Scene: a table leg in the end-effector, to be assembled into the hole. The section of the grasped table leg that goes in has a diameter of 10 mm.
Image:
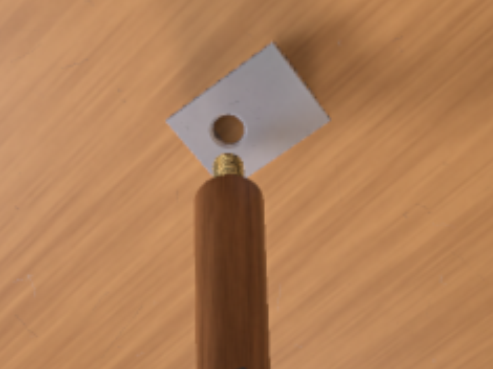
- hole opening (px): x=228, y=130
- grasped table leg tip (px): x=228, y=165
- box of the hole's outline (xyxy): [211, 115, 244, 145]
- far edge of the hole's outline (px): x=225, y=145
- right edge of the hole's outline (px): x=244, y=134
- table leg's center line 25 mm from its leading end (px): x=229, y=211
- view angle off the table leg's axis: 31.6°
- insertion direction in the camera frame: [-0.02, -0.37, 0.93]
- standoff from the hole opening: 12 mm
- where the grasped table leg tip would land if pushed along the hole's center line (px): x=231, y=150
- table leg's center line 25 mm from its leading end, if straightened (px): x=221, y=200
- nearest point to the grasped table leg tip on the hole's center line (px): x=225, y=144
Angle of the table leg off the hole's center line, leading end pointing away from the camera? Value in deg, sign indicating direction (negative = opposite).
-7.2
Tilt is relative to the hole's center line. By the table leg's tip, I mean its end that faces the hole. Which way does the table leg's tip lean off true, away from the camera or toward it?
Toward
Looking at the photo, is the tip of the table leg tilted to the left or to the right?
To the left.
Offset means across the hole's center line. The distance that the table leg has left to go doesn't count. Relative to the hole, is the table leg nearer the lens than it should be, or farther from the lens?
Farther
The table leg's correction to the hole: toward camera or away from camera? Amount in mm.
Toward camera, 7 mm.
